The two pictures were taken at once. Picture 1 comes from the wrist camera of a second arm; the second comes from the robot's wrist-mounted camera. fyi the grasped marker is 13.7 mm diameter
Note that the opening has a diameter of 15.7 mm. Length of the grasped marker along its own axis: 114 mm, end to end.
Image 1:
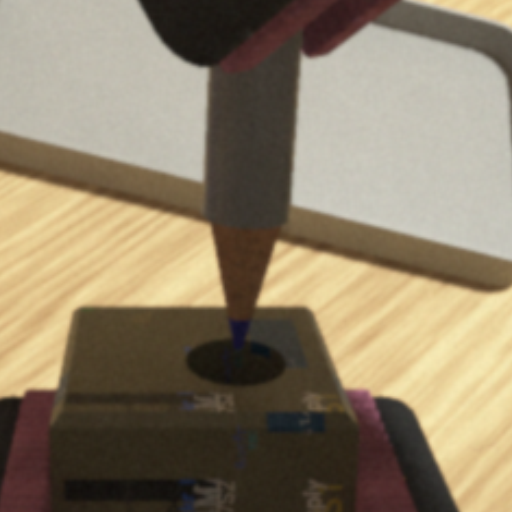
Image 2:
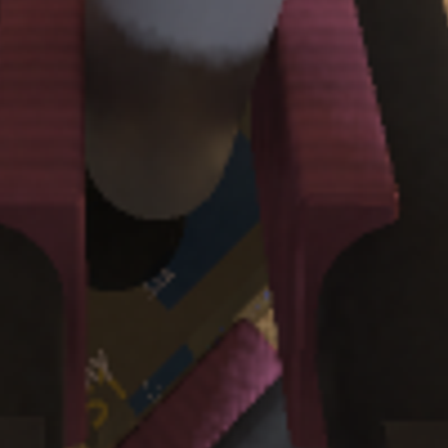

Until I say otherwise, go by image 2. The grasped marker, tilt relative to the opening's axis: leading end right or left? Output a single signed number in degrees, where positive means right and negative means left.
-1

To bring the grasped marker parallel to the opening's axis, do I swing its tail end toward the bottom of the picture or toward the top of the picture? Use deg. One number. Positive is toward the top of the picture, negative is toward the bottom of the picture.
2

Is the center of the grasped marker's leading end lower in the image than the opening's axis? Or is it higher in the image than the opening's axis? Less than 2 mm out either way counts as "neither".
Higher

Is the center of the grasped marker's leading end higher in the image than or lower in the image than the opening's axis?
Higher

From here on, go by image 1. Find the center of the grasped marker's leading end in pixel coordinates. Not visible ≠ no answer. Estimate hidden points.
(238, 347)

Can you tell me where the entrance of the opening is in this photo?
(235, 361)

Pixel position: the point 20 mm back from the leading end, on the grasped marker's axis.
(245, 229)

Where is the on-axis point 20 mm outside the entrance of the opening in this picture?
(238, 240)

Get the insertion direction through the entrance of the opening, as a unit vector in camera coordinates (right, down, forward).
[0.00, 0.97, 0.23]

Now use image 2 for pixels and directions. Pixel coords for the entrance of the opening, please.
(110, 210)

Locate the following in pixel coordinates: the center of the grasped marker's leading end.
(147, 185)

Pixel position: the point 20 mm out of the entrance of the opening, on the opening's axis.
(110, 169)

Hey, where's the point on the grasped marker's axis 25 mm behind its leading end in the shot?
(156, 137)

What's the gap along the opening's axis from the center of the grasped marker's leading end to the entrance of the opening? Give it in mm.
0.1 mm

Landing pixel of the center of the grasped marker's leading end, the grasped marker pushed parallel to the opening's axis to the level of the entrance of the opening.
(147, 186)

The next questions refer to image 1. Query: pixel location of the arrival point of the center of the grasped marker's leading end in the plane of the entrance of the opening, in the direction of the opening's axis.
(238, 348)
